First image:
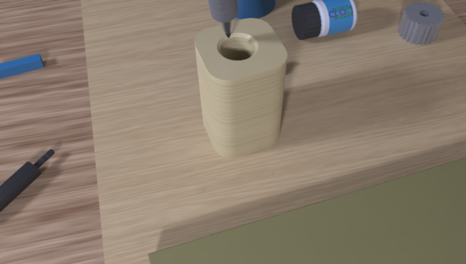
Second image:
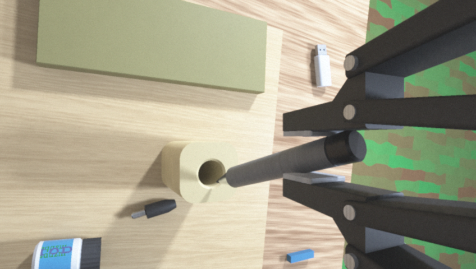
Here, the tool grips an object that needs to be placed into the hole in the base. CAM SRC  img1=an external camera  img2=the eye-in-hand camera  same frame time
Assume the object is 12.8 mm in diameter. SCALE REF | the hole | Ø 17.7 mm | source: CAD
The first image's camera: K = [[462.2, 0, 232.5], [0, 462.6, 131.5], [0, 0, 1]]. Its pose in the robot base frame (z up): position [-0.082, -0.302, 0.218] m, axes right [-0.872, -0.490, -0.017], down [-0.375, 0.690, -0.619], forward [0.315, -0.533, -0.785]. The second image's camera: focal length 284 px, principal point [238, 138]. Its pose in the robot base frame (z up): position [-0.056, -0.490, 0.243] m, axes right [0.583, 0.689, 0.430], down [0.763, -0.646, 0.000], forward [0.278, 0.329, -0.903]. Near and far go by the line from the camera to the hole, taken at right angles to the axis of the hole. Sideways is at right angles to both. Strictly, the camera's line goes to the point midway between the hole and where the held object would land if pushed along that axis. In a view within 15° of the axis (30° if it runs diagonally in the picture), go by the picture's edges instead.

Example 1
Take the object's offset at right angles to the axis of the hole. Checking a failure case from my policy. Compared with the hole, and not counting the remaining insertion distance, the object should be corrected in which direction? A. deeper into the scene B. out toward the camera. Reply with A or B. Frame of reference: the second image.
B
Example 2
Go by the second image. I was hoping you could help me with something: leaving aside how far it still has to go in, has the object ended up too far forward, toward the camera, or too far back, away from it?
back
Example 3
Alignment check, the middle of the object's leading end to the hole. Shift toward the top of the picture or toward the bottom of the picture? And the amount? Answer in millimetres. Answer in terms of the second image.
Up, 3.9 mm
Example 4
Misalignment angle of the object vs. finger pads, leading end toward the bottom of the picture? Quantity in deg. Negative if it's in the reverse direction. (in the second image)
15
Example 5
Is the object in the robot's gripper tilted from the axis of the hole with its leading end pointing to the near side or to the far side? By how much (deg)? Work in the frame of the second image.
Near side, 4 degrees
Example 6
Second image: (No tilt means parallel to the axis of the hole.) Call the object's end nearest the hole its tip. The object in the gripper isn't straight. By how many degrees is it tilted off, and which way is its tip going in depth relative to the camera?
4°, tip toward the camera
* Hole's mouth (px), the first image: [237, 46]
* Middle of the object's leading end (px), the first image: [228, 36]
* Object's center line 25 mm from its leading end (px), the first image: [223, 6]
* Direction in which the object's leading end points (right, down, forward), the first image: [0.08, 0.36, 0.93]
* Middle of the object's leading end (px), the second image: [216, 181]
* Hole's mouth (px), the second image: [211, 173]
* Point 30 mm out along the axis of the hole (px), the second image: [229, 179]
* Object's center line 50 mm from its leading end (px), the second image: [264, 169]
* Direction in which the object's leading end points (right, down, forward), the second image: [-0.56, 0.25, 0.79]
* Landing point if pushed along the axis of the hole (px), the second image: [215, 181]
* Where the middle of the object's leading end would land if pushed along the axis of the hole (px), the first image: [228, 41]
